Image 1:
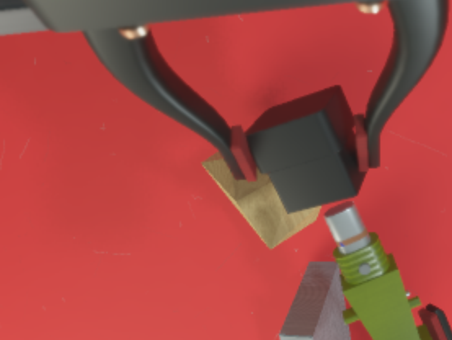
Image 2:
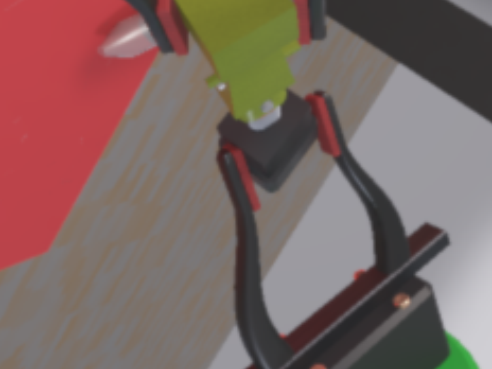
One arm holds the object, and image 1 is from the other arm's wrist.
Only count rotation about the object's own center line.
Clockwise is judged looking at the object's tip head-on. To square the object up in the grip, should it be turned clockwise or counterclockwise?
Counterclockwise

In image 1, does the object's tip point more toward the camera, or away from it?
Toward

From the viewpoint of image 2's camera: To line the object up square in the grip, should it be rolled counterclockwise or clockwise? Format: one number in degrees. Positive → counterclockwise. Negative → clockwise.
-29

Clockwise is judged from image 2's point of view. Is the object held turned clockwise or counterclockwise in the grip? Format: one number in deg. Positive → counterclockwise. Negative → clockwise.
29
